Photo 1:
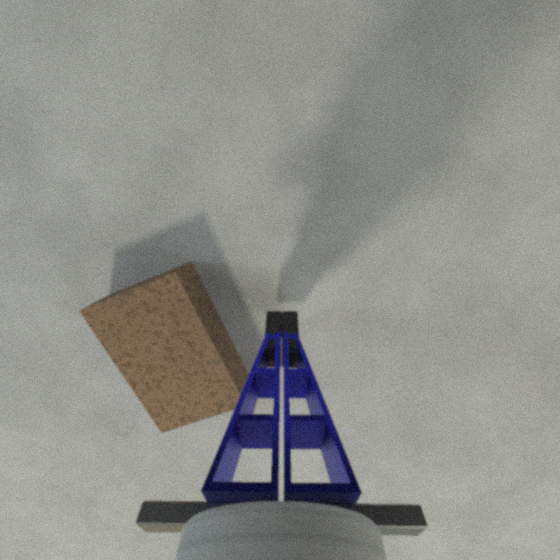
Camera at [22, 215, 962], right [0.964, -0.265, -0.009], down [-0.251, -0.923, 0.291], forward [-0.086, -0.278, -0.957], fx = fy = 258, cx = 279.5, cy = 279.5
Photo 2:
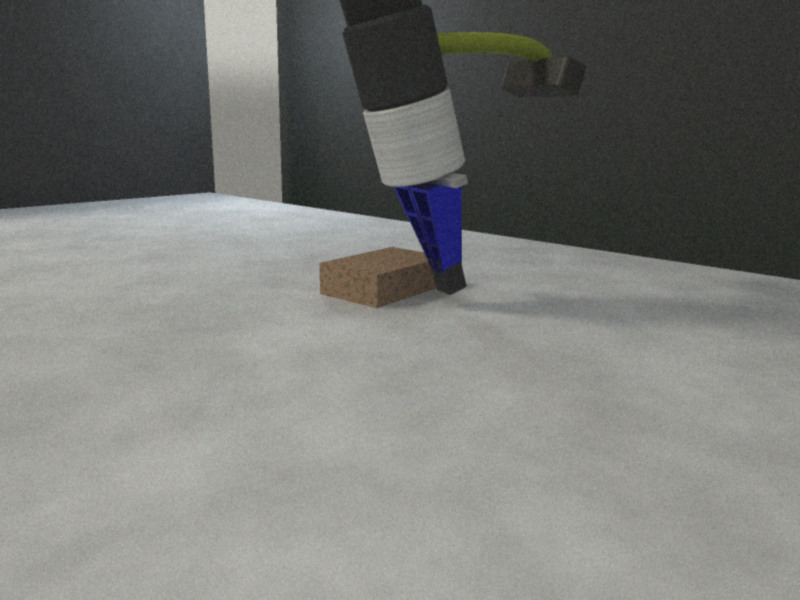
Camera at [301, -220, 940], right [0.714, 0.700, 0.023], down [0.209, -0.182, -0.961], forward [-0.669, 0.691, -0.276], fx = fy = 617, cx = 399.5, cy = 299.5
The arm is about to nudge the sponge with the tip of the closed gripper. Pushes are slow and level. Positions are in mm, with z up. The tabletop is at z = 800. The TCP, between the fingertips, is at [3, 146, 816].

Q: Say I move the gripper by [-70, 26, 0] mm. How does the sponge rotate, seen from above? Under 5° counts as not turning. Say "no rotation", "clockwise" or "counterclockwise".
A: counterclockwise

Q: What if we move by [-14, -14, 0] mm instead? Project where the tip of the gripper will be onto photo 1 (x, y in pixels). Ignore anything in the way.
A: [267, 344]

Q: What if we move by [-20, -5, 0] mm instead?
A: [254, 335]

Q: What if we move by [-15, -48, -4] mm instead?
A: [278, 385]

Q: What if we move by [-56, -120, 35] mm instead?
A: [246, 530]
